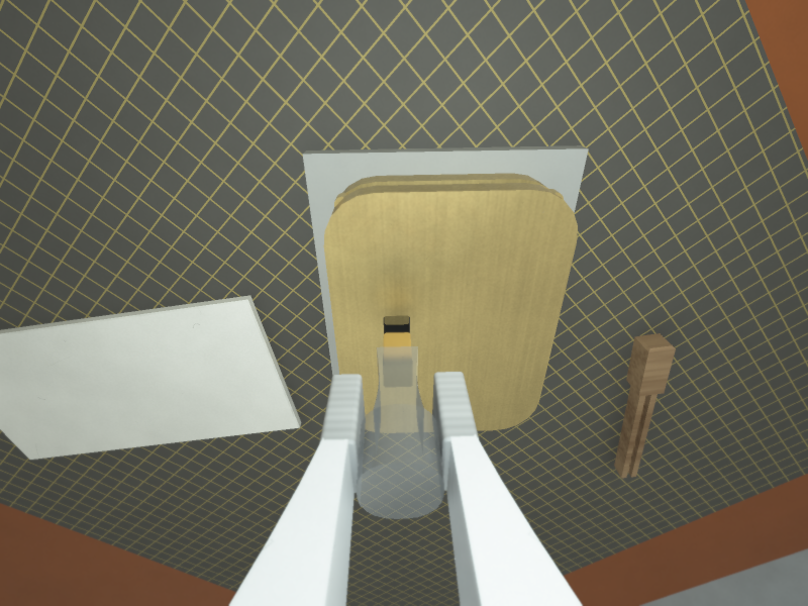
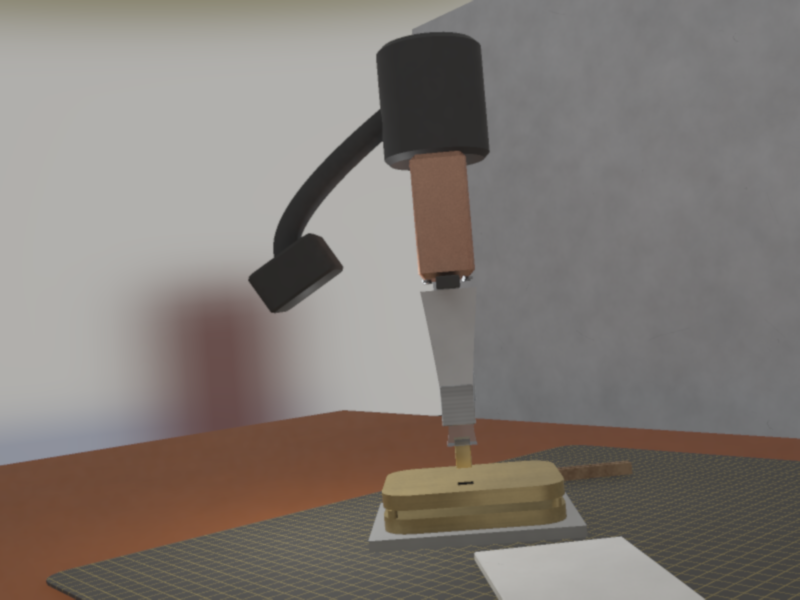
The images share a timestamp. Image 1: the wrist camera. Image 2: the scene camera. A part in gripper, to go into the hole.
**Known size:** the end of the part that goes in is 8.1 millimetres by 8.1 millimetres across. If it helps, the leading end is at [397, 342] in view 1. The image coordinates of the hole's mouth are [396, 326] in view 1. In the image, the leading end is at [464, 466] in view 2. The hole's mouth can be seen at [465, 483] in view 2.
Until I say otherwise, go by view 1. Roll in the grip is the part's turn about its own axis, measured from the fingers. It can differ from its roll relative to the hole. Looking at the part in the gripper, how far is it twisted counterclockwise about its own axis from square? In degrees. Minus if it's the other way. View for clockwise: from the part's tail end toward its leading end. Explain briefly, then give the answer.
Across its leading end, its midline runs from [384, 343] to [409, 342]
Square in the fingers, that would run from [384, 343] to [409, 342]
So it's rolled about 0°
=> 0
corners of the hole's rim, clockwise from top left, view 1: [383, 316], [410, 315], [410, 337], [384, 337]
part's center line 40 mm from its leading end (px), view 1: [399, 453]
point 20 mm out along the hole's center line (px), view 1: [397, 367]
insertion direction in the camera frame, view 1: [-0.02, -0.52, 0.86]
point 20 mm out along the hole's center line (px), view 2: [462, 445]
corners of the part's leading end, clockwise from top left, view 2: [456, 465], [471, 464], [471, 467], [456, 468]
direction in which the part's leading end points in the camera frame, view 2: [0.08, 1.00, -0.01]
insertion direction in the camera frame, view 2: [0.08, 1.00, -0.01]
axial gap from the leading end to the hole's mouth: 8.7 mm
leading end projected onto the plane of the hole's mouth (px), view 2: [465, 483]
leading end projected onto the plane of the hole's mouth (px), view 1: [396, 326]
